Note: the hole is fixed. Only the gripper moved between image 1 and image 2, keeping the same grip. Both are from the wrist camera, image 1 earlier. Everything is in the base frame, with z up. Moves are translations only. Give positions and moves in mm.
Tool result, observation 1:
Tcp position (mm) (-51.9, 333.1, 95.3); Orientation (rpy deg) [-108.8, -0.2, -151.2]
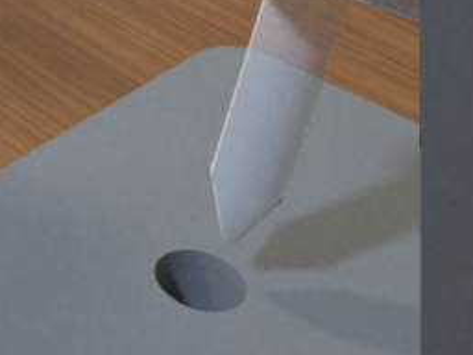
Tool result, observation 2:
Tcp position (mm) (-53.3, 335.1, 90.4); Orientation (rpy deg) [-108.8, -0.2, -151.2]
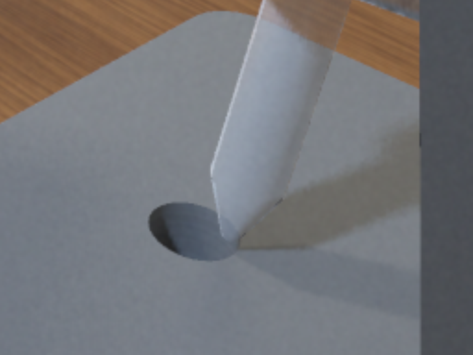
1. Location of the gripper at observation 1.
(-51.9, 333.1, 95.3)
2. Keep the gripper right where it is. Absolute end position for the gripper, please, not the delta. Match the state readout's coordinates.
(-53.3, 335.1, 90.4)
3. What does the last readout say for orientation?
[-108.8, -0.2, -151.2]
